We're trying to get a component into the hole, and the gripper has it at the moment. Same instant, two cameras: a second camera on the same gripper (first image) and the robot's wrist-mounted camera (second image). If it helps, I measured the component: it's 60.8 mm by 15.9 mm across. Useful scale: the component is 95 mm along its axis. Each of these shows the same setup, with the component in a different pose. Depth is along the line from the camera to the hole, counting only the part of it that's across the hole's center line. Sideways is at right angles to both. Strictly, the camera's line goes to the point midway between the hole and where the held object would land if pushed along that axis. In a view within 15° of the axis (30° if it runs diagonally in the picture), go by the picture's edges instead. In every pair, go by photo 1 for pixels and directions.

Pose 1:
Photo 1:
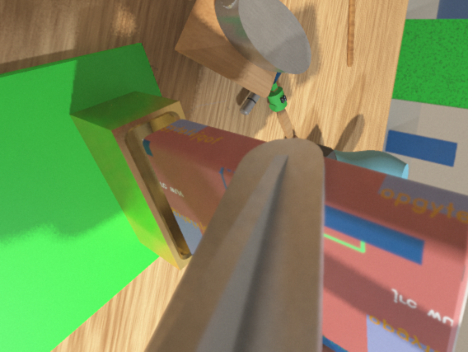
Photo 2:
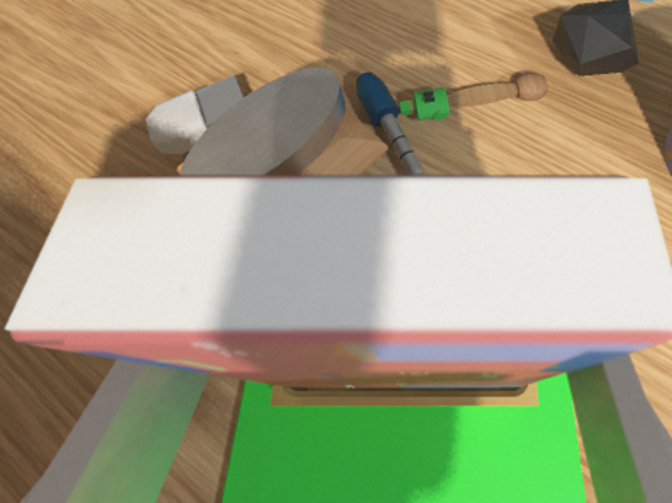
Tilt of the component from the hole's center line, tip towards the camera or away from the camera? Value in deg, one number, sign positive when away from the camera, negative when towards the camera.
0

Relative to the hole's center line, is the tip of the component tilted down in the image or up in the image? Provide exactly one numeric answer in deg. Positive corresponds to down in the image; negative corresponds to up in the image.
0

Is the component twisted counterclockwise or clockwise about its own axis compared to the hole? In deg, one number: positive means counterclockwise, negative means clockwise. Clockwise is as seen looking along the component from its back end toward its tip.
0

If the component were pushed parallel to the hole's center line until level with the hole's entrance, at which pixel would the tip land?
(179, 190)

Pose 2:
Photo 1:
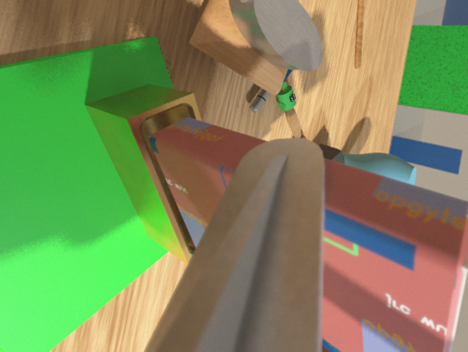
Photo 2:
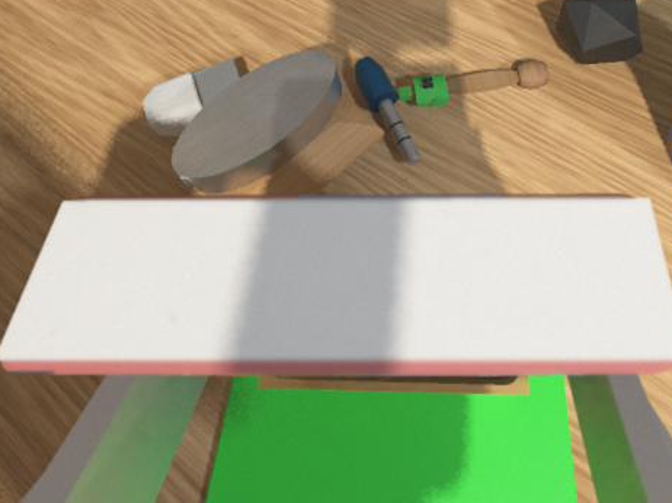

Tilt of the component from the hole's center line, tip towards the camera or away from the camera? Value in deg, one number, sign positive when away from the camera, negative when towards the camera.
+1

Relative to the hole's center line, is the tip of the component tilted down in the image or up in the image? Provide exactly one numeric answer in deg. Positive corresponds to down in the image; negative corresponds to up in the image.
-1

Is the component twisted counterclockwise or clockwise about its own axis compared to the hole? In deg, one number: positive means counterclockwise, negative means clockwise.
+1

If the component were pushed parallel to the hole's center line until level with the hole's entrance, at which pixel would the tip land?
(192, 190)

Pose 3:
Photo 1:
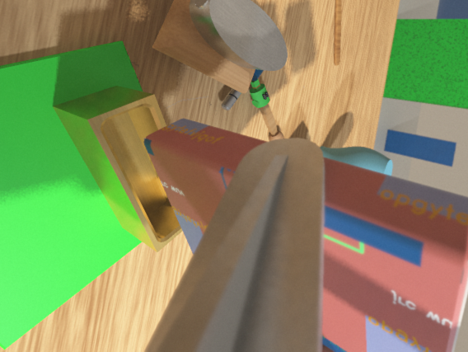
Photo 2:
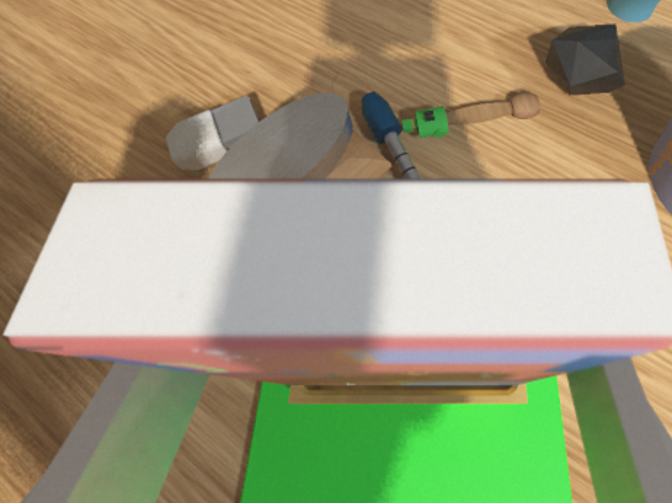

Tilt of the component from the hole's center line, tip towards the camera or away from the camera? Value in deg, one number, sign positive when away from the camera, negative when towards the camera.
0

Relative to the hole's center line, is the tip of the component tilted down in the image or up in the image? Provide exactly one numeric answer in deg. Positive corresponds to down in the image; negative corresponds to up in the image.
0

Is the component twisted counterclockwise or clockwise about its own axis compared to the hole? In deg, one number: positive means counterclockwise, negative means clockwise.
0

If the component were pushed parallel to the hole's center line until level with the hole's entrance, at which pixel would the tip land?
(155, 177)
